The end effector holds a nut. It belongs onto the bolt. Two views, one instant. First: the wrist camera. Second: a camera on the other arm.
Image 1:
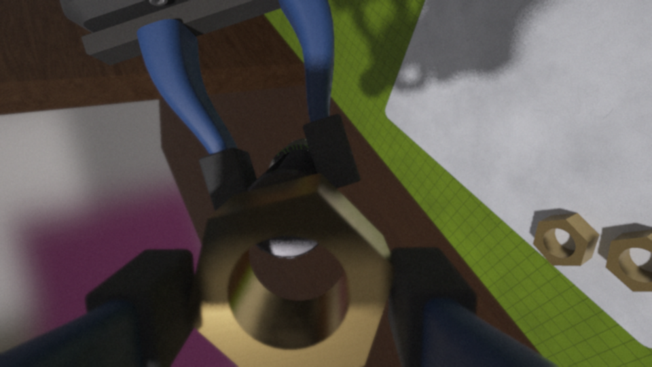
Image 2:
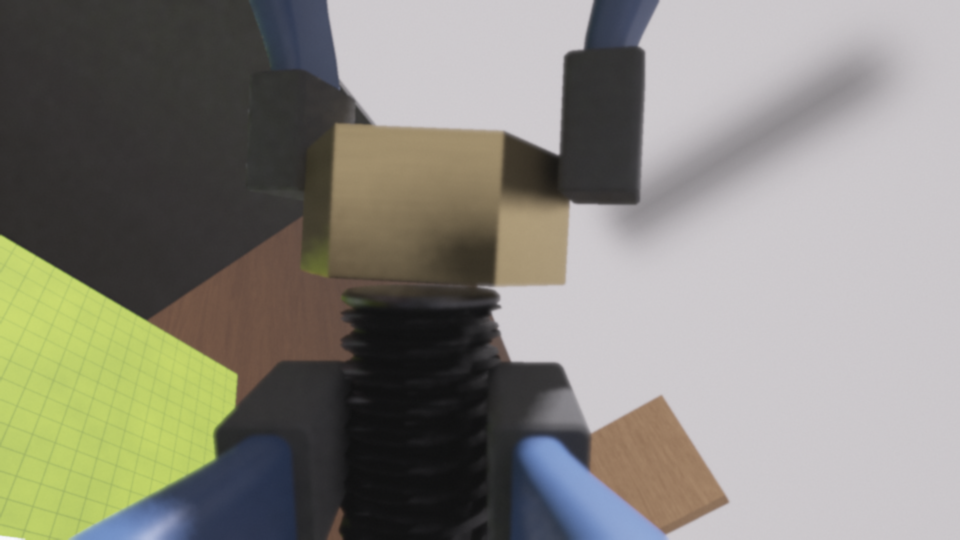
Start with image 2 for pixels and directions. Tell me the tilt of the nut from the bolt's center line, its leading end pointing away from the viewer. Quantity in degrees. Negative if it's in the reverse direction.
-1.3

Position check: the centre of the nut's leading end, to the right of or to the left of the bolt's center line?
right

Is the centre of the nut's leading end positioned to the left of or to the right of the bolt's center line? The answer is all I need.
right

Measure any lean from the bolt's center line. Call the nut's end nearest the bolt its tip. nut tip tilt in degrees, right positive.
-2.3

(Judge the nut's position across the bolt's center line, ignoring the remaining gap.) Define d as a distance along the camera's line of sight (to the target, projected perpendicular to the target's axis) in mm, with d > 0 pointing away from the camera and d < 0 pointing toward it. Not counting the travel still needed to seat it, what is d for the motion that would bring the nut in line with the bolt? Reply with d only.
-11
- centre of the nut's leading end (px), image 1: (297, 255)
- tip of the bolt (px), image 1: (286, 215)
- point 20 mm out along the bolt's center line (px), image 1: (277, 239)
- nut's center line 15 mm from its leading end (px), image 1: (291, 282)
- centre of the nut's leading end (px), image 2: (431, 278)
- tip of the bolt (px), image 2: (422, 289)
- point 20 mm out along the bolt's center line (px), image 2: (423, 152)
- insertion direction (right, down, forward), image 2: [-0.02, 1.00, 0.04]
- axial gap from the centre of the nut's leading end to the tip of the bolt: 1 mm
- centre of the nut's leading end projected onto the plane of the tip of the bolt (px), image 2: (431, 284)
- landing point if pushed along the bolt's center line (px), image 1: (297, 253)
